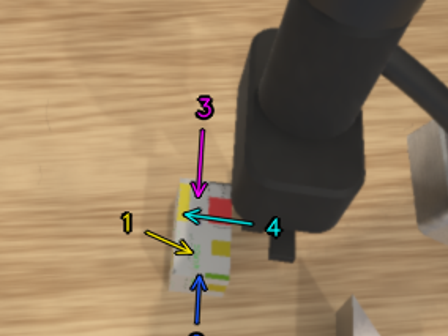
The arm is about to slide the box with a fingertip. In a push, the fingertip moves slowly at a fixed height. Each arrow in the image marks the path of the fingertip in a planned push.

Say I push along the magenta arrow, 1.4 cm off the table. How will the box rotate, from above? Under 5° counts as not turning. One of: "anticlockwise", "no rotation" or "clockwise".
no rotation
